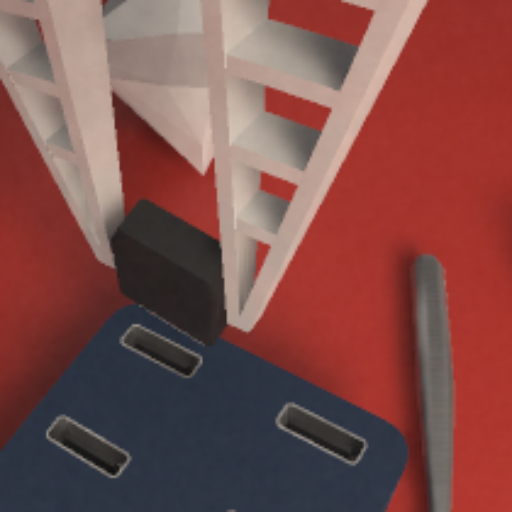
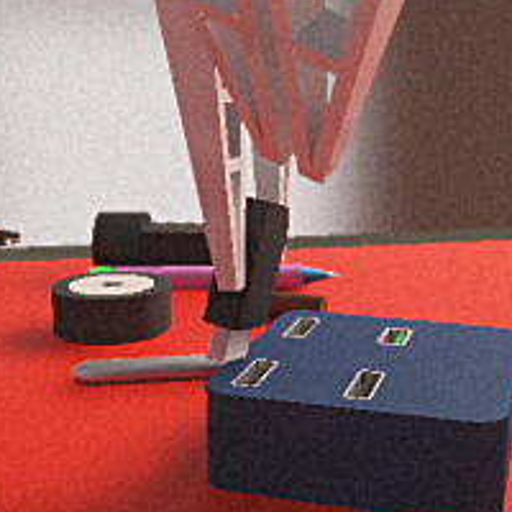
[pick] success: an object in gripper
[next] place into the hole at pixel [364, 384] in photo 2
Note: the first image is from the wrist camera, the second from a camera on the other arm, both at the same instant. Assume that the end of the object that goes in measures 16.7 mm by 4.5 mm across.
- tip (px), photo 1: (176, 316)
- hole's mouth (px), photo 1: (87, 446)
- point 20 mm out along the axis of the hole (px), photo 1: (64, 396)
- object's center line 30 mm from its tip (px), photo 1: (175, 257)
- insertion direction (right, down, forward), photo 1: [0.06, 0.52, 0.85]
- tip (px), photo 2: (226, 357)
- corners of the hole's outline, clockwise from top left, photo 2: (362, 371), (383, 373), (367, 399), (345, 396)
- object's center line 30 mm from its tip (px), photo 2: (257, 232)
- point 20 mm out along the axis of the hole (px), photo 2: (367, 298)
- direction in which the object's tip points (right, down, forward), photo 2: [-0.24, 0.97, 0.03]
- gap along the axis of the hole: 3.2 mm
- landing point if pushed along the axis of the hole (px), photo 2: (226, 370)
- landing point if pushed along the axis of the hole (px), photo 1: (177, 325)
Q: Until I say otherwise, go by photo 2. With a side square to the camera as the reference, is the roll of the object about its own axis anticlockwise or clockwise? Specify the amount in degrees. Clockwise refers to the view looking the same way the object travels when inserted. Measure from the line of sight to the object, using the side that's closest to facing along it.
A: clockwise, 18 deg
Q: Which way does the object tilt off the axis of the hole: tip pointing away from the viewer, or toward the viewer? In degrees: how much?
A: toward, 10 deg
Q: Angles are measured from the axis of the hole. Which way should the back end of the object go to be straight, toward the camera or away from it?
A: Toward the camera, by 10°.
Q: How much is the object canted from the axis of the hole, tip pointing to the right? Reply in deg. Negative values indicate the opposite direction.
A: -14
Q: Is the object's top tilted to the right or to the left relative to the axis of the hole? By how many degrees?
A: right, 14 deg
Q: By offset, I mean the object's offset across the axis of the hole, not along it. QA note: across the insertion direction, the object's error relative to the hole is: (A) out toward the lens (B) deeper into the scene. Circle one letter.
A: B
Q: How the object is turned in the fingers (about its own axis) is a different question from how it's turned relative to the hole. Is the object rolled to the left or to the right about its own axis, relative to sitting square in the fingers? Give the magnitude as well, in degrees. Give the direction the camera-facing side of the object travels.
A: left, 1 deg
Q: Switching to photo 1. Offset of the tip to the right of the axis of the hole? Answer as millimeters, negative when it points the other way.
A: 24.6
